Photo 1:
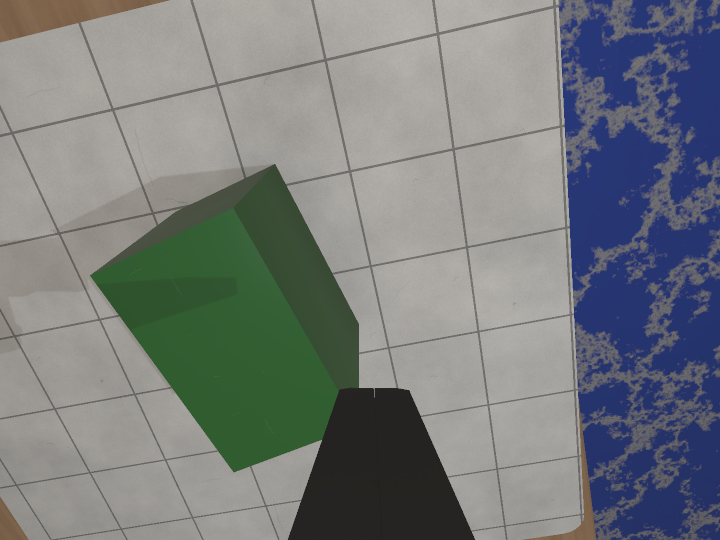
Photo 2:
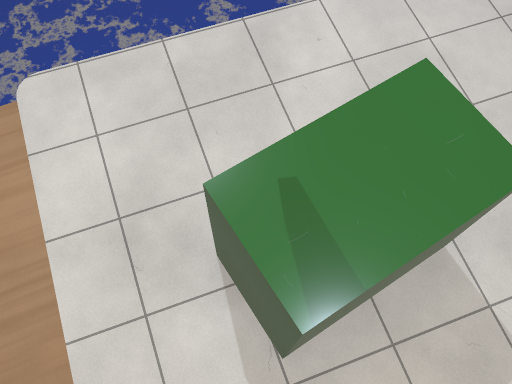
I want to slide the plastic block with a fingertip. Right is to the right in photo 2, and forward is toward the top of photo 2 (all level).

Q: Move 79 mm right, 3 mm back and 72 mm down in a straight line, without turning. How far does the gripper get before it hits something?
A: All the way
